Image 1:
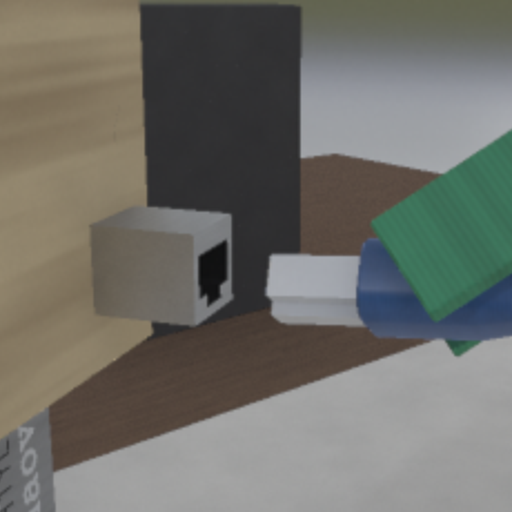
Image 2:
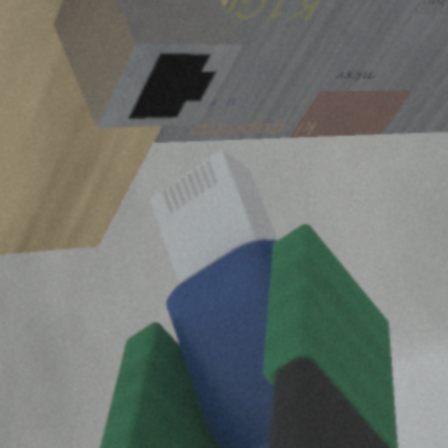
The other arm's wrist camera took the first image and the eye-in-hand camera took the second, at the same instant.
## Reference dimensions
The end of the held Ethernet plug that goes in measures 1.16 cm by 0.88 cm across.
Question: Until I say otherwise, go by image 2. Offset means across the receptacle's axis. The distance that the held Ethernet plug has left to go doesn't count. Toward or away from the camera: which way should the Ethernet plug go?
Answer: Toward the camera

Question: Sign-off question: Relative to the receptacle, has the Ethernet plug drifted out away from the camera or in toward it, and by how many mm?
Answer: Out away from the camera, 3.2 mm

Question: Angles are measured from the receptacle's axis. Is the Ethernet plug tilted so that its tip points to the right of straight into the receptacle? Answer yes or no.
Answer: yes

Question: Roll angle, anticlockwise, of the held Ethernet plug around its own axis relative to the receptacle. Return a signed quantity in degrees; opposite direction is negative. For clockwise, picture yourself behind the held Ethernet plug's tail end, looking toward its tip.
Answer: -32

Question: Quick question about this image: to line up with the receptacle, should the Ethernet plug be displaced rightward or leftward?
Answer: It should be displaced rightward.

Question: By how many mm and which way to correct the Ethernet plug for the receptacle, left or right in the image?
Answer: 1.4 mm right

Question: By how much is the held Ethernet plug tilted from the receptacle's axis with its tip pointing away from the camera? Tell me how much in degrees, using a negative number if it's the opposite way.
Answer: 3
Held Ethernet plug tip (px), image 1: (279, 285)
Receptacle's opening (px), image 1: (213, 268)
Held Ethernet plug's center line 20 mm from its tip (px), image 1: (401, 289)
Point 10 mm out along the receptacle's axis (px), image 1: (271, 274)
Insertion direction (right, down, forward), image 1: [-0.97, -0.10, 0.21]
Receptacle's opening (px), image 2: (169, 86)
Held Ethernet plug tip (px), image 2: (199, 181)
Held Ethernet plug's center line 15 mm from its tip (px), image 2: (235, 279)
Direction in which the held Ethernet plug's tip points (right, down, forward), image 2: [-0.34, -0.86, 0.39]
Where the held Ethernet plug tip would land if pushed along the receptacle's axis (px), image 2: (164, 104)
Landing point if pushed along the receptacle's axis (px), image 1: (205, 278)
